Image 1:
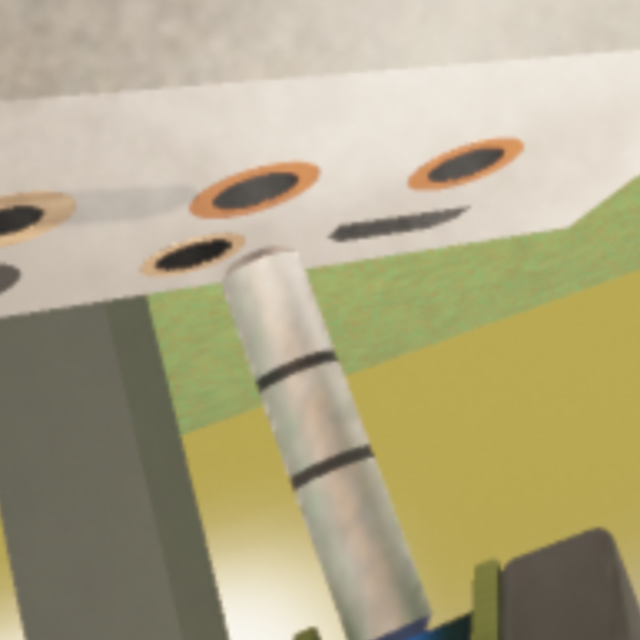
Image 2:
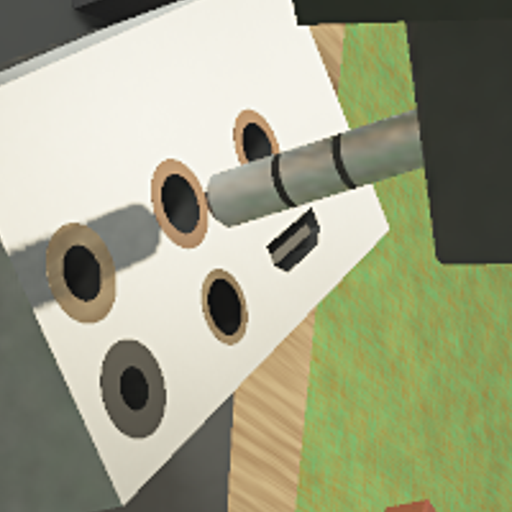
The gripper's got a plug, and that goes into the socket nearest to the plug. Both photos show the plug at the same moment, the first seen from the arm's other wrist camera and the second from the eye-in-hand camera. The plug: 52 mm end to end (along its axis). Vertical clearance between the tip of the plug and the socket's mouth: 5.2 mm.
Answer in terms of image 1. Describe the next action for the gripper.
Swing the plug's back end 4° left and 3° toward the camera, pivoting on its leading end. Shift the plug 1.4 mm right. Then guide it straight in.
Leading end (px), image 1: (255, 257)
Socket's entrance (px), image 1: (255, 190)
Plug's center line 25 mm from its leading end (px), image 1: (371, 575)
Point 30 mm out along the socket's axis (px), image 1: (364, 575)
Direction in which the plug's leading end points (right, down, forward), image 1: [-0.39, -0.85, 0.36]
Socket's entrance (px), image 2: (180, 203)
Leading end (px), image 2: (215, 202)
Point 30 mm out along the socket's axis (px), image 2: (407, 134)
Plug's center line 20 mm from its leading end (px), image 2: (373, 152)
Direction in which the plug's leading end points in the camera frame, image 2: [-0.92, 0.29, 0.26]
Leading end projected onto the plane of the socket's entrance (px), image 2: (178, 214)
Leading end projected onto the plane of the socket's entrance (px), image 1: (238, 196)
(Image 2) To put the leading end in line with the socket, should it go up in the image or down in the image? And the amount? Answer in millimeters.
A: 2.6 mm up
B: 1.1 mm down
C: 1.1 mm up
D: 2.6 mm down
C
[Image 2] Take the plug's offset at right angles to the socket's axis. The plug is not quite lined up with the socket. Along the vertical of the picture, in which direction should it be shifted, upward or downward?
Upward
